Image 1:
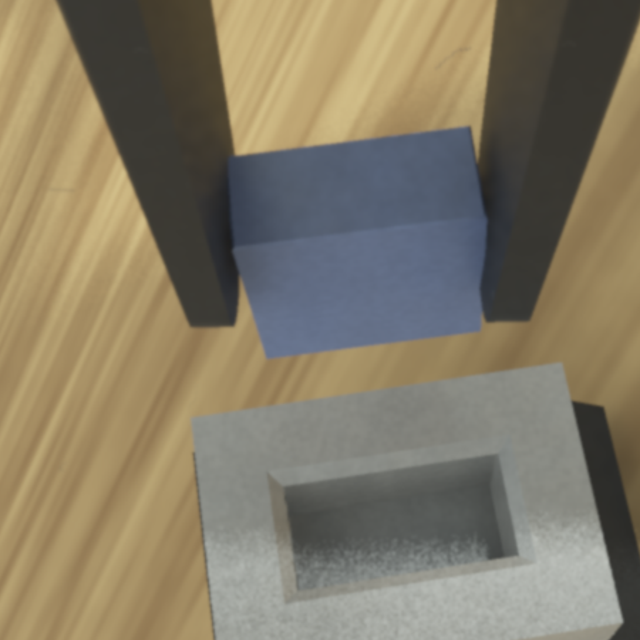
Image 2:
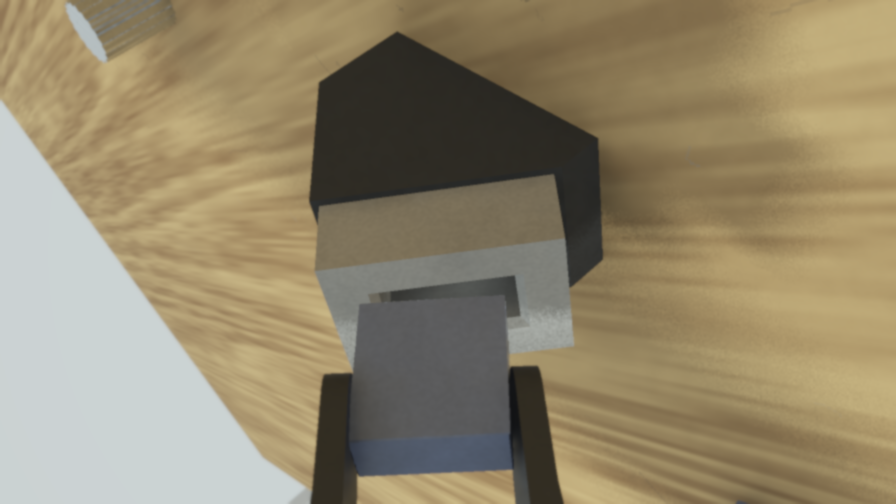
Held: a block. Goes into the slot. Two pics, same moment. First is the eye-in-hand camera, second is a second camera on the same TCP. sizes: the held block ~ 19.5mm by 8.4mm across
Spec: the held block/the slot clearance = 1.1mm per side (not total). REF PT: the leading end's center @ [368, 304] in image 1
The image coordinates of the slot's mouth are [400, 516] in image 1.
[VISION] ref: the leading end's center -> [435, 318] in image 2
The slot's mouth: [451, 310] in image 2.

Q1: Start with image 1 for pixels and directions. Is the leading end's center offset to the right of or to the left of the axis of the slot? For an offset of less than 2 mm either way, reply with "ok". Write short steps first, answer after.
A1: Leading end at [368, 304], slot at [400, 516]
Gap along the axis ≈ 14.3 mm
Pushed straight in, it lands at [368, 363]
Its miss has a component of 35.5 px to the left
Scale that way ≈ 10.11 px/mm
Offset = 35.5 / 10.11 = 3.5 mm
Final answer: left
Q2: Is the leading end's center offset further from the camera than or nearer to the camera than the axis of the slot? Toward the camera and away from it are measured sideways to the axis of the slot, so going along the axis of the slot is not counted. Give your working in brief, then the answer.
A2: Image 1: leading end at [368, 304], slot at [400, 516]
Image 2: leading end at [435, 318], slot at [451, 310]
Let g be the gap along the axis, d the offset away from image 1's camera, and s the offset to the right in image 1
s ≈ -3.5 mm
In image 1 it looks 19.0 mm out along the axis: 0.28 g + 0.96 d + 0.05 s = 19.0
In image 2 it looks 0.9 mm out along the axis: 0.77 g - 0.63 d + 0.05 s = 0.9
Solving: g = 14.3 mm, d = 15.8 mm
Final answer: further
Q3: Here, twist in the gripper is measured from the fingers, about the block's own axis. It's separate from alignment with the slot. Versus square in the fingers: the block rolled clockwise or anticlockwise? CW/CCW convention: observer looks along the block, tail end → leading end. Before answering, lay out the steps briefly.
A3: Across its leading end, its midline runs from [262, 318] to [473, 291]
Square in the fingers, that would run from [262, 308] to [474, 300]
So it's rolled about 6° anticlockwise
Final answer: anticlockwise
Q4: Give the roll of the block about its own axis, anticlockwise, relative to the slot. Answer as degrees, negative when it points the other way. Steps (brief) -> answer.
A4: Across its leading end, its midline runs from [262, 318] to [473, 291]
Matched to the slot, that would run from [263, 322] to [473, 287]
So it's rolled about 2° clockwise
Final answer: -2
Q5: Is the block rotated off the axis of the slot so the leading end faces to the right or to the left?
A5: right
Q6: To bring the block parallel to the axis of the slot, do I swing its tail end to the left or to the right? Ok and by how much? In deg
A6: right, 3°
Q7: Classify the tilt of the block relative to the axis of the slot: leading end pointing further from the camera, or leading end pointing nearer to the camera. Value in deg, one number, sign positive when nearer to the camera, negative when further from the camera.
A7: 0
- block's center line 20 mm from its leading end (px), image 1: [354, 195]
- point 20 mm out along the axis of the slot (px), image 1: [404, 449]
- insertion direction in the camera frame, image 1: [-0.01, 0.40, 0.91]
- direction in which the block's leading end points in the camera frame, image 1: [0.04, 0.41, 0.91]
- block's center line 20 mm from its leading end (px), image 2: [432, 445]
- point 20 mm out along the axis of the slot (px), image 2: [457, 417]
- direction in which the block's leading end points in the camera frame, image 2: [0.01, -0.73, 0.68]
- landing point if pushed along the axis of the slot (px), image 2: [432, 242]
